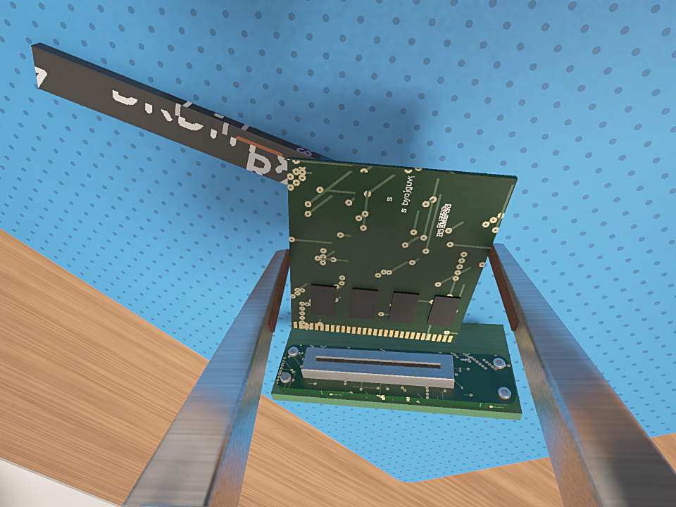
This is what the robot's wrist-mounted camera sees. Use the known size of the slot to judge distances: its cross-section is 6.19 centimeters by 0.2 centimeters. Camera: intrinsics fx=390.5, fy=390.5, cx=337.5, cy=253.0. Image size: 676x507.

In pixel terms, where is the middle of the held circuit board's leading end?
(372, 334)
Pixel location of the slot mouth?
(376, 362)
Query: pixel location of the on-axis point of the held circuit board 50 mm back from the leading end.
(391, 226)
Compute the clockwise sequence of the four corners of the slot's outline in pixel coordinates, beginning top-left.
(317, 356), (438, 364), (439, 367), (316, 360)
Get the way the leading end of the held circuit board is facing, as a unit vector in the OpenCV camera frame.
[-0.06, 0.77, 0.63]
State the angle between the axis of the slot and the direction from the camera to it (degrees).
36 degrees
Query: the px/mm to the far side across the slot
1.7
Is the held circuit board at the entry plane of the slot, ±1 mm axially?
No
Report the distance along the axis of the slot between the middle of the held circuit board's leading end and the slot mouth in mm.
47.7 mm
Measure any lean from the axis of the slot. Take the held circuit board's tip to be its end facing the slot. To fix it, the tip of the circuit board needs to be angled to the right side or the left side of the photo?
It needs to be angled to the right side.
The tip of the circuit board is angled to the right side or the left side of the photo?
It is angled to the left side.
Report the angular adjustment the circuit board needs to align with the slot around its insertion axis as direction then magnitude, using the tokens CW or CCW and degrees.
CW 5
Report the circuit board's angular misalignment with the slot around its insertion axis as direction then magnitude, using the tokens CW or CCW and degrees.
CCW 5
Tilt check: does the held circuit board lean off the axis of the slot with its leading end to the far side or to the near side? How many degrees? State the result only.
Far side, 1 degree
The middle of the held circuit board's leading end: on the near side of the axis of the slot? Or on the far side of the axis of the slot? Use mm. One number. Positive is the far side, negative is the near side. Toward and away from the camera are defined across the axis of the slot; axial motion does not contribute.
-21.4
